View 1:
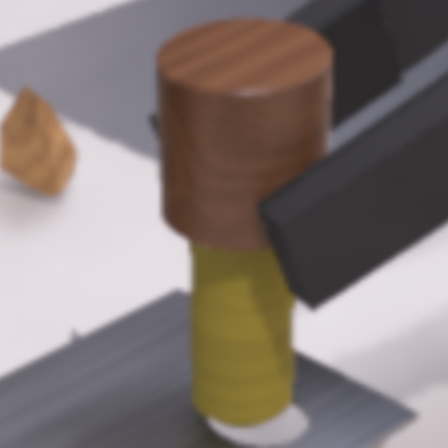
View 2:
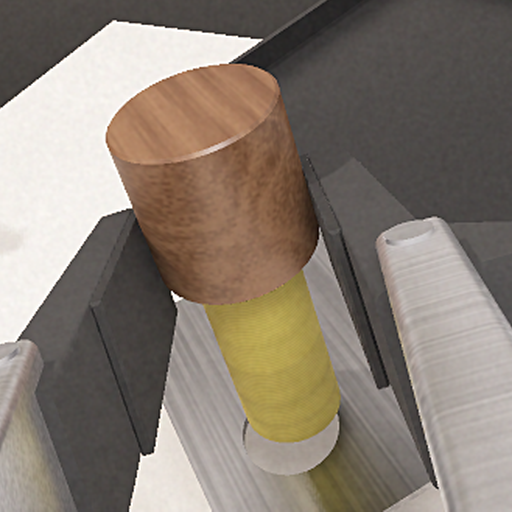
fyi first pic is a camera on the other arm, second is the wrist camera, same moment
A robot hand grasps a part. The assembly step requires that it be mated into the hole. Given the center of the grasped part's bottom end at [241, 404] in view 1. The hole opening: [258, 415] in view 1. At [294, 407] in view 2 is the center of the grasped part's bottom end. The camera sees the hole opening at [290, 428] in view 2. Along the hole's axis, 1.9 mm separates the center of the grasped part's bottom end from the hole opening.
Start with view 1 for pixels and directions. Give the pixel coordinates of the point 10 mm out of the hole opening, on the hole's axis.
[263, 368]
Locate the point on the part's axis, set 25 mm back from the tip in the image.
[242, 283]
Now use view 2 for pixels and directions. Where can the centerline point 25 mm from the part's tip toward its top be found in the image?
[260, 308]
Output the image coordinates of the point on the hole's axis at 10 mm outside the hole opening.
[276, 394]
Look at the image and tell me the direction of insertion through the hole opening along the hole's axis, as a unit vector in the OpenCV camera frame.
[0.30, 0.81, 0.50]
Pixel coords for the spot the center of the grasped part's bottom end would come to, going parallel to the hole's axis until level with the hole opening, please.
[297, 414]
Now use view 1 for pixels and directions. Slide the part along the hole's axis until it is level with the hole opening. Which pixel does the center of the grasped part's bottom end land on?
[241, 413]
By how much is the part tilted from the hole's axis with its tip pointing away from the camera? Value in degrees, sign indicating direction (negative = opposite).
1
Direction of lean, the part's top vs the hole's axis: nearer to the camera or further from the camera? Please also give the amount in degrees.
1° nearer
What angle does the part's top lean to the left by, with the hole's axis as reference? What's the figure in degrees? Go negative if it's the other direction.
4
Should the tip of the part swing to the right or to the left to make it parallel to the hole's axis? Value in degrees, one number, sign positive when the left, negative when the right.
4
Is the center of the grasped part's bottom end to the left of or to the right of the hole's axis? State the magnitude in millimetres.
3.1 mm left
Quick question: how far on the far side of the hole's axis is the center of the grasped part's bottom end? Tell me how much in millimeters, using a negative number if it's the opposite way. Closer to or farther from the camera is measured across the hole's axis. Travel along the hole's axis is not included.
0.2
